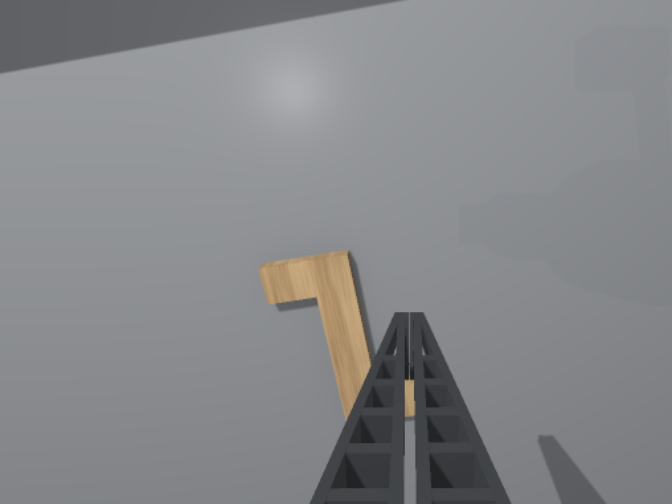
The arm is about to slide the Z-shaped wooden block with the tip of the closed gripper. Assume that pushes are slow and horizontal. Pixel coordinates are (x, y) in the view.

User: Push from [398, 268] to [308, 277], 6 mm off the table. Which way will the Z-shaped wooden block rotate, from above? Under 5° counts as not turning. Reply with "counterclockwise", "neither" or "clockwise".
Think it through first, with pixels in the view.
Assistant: In the view, it goes mostly left.
The center of mass is at [347, 340].
The push's line passes above the center of mass.
Pushing left, above the center of mass, turns it counterclockwise.
Answer: counterclockwise
